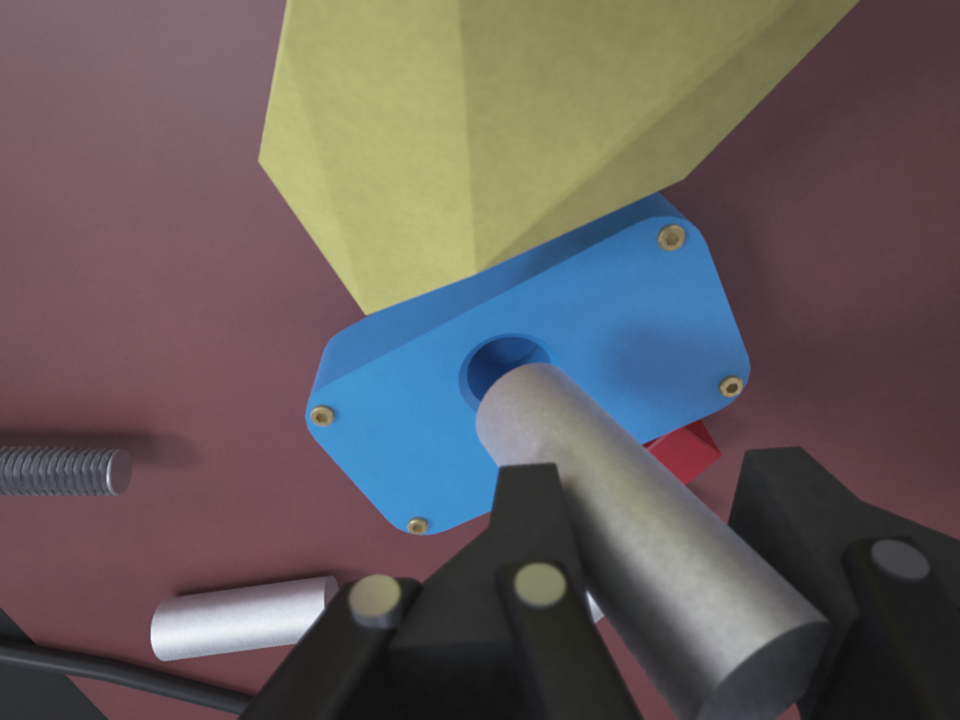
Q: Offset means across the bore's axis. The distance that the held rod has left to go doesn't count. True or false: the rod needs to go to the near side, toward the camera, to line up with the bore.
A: False
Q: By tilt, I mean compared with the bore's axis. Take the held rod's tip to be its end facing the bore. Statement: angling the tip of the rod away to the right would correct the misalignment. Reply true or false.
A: true
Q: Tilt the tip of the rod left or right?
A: Right
